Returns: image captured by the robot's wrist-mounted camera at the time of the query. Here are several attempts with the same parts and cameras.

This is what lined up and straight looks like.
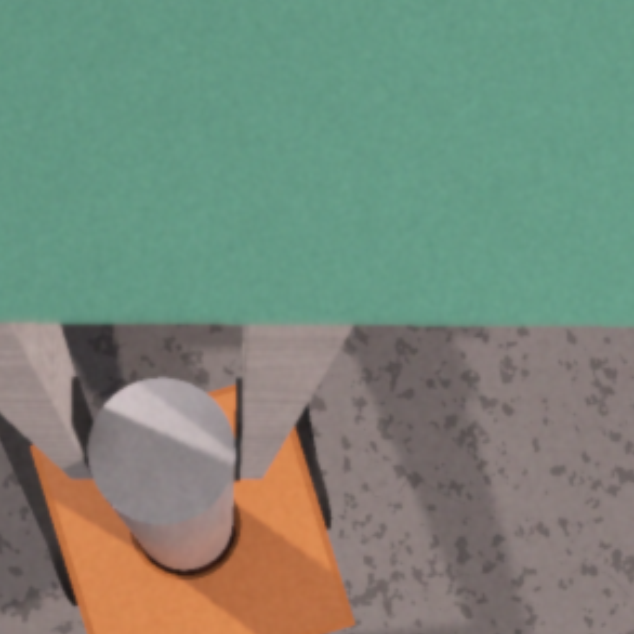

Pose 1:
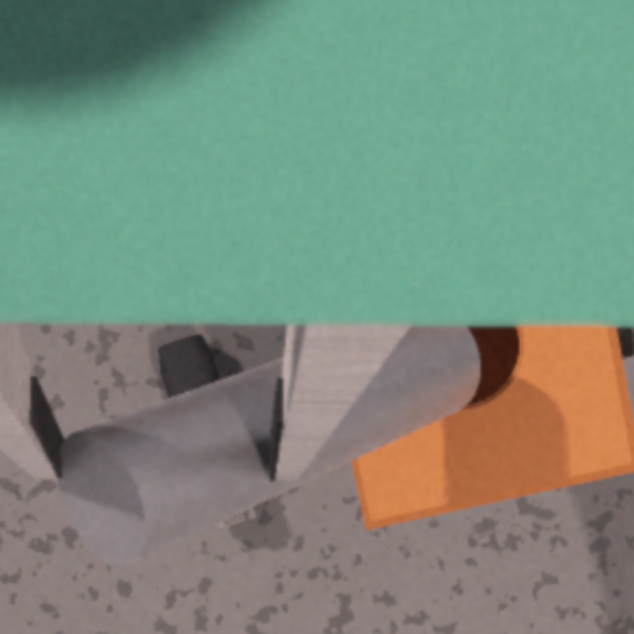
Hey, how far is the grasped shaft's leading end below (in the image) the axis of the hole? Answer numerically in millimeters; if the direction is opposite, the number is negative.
3.6
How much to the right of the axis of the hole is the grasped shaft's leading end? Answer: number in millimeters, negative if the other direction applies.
-2.9
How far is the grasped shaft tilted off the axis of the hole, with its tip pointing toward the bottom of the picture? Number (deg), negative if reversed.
-17.1
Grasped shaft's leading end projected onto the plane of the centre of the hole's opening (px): (446, 368)
